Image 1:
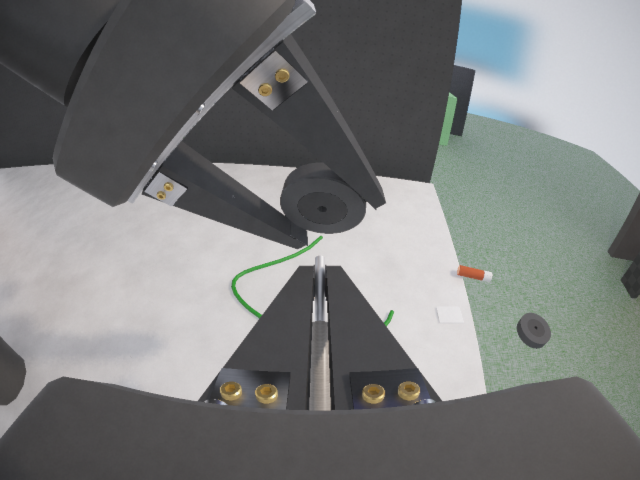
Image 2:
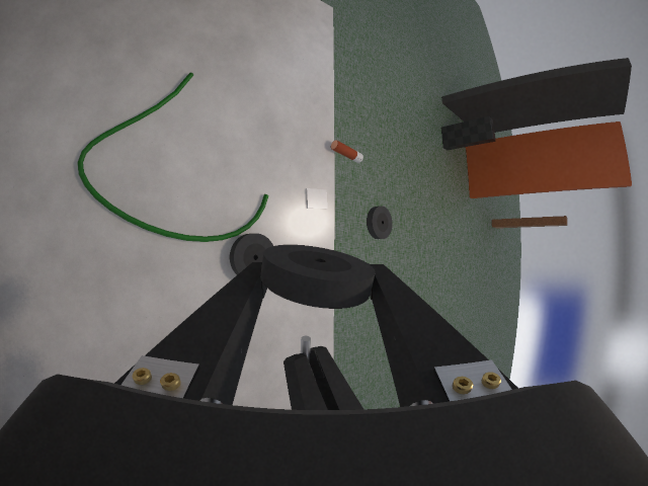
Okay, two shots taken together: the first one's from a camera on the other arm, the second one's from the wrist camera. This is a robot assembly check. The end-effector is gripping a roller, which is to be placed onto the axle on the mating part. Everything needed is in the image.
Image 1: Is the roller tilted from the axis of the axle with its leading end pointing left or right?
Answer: left

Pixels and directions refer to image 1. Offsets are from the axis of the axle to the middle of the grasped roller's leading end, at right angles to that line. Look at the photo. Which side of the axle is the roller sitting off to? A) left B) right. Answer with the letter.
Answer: B
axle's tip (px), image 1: (319, 258)
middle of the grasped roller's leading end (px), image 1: (322, 209)
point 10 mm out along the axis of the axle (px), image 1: (319, 241)
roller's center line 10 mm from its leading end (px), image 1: (324, 196)
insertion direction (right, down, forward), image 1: [0.00, 0.82, -0.57]
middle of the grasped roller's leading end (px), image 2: (315, 284)
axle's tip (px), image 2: (306, 338)
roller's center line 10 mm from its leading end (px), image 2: (319, 263)
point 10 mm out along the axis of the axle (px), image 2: (306, 321)
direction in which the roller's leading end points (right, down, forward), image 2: [-0.18, 0.96, 0.21]
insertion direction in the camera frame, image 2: [-0.07, 0.96, 0.28]
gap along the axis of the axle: 30.3 mm
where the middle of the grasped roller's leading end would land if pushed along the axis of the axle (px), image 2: (311, 340)
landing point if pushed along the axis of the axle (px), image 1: (322, 255)

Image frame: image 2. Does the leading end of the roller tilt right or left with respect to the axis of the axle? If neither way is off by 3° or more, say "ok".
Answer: left

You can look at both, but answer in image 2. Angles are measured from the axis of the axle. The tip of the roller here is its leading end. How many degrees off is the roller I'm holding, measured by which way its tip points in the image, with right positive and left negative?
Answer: -6°
